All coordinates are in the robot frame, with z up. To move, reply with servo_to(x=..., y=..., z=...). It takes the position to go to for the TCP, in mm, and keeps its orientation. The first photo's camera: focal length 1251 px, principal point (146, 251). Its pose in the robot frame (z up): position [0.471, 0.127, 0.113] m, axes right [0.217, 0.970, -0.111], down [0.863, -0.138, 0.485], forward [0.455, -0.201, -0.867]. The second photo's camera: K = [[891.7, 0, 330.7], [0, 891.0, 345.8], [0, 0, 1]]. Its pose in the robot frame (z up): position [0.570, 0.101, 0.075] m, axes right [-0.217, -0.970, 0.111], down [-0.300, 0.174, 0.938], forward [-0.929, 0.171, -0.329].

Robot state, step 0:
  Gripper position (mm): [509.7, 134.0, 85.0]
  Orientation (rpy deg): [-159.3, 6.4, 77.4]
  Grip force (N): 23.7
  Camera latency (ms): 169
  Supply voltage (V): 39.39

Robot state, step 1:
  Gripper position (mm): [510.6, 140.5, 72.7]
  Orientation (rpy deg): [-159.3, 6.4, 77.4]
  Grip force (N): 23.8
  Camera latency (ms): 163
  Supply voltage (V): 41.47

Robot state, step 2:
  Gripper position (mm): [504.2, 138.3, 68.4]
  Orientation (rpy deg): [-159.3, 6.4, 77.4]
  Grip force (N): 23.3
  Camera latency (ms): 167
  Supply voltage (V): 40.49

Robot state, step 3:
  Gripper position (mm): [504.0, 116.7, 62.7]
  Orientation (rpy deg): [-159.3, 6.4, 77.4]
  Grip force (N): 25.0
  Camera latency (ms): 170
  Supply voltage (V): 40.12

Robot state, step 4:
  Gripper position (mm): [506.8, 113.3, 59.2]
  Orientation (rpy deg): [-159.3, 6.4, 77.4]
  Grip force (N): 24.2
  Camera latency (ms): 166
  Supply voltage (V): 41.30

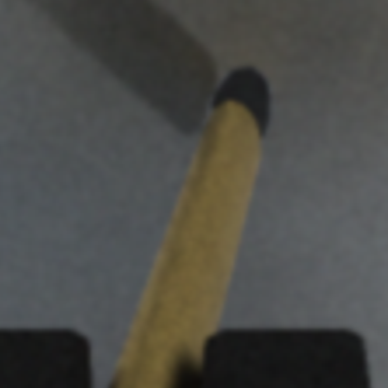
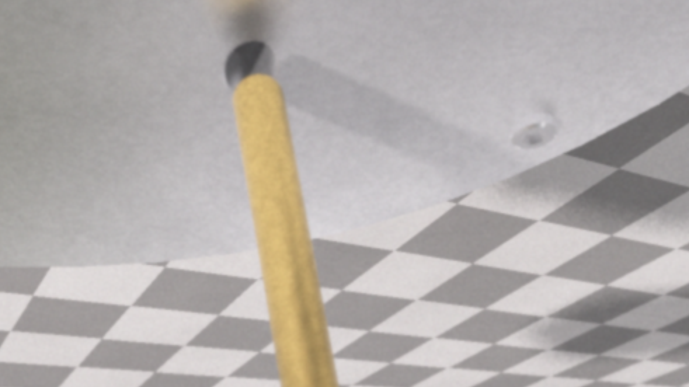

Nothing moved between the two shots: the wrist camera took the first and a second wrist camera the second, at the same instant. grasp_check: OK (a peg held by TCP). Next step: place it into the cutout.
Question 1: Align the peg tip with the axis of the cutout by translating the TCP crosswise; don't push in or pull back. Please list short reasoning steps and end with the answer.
Now at [506.8, 113.3, 59.2]
Move by [-1.0, 0.7, 0.0]
x: 506.8 - 1.0 = 505.8
y: 113.3 + 0.7 = 114.0
z: 59.2 + 0.0 = 59.2
So: servo_to(x=505.8, y=114.0, z=59.2)
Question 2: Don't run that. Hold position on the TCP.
servo_to(x=506.8, y=113.3, z=59.2)
